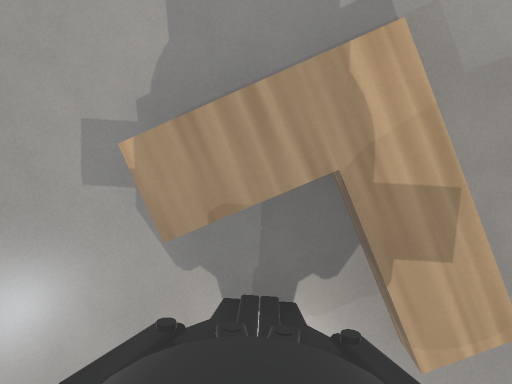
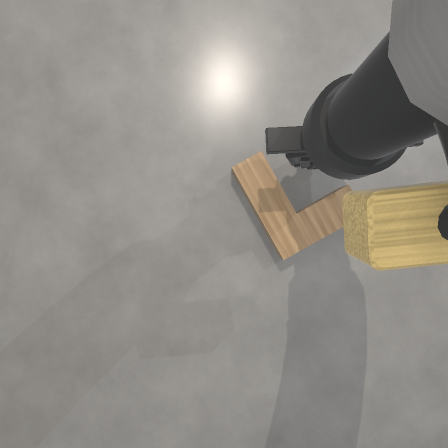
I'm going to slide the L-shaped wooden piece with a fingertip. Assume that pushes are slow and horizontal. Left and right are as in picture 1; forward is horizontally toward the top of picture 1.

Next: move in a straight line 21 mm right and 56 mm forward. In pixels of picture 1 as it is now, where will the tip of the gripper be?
(336, 125)

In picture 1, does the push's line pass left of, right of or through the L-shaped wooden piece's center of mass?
Left of it

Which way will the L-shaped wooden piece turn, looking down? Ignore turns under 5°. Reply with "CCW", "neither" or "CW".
CW
